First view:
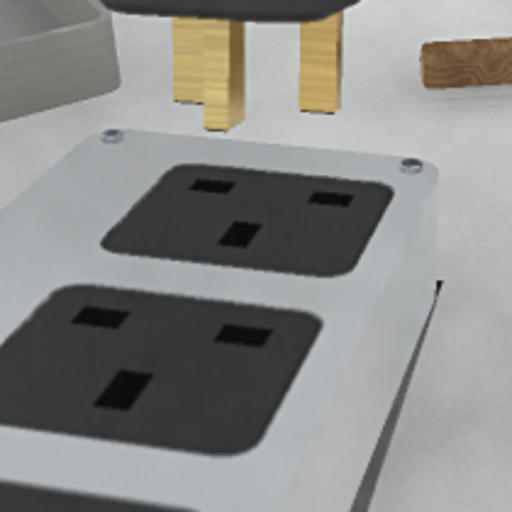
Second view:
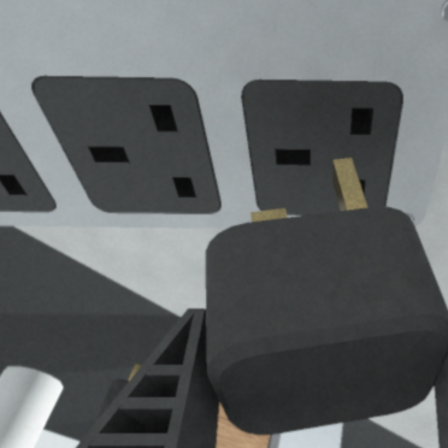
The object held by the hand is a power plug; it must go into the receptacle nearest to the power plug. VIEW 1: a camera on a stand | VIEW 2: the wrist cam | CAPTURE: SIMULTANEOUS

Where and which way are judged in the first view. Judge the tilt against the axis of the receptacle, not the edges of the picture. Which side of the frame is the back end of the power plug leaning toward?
Right
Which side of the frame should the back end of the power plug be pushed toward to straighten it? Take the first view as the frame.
Left
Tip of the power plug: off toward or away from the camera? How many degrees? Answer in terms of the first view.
Toward, 10°
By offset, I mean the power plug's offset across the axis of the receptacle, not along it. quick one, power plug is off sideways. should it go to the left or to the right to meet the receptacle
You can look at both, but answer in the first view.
to the right
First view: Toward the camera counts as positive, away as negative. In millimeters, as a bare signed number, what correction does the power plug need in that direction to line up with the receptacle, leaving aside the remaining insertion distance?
-5
